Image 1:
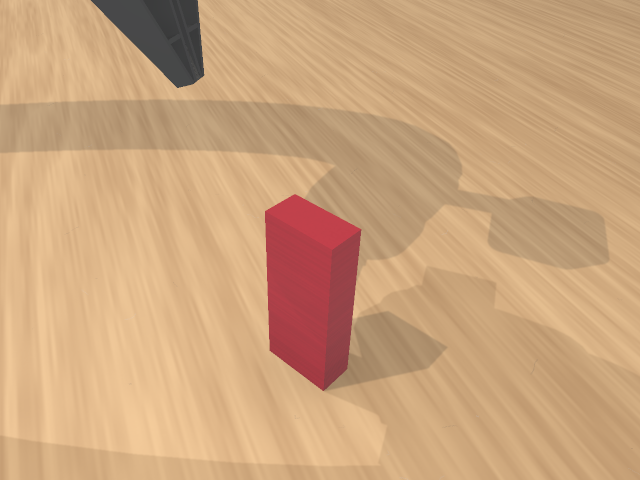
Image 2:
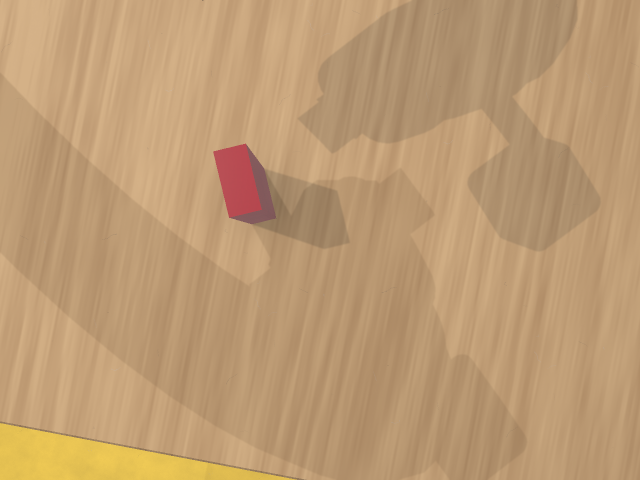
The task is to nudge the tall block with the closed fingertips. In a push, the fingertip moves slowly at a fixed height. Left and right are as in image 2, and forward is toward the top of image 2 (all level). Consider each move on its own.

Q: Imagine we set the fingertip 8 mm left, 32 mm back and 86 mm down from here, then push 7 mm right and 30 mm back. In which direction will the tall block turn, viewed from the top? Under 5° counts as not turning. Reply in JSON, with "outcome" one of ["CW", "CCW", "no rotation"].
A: {"outcome": "CCW"}

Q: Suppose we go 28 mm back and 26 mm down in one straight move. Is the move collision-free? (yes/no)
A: yes

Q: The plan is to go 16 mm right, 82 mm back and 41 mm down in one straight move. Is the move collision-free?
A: No.

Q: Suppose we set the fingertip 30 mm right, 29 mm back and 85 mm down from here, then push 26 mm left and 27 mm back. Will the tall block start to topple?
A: No.

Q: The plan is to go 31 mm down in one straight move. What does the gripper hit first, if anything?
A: Nothing
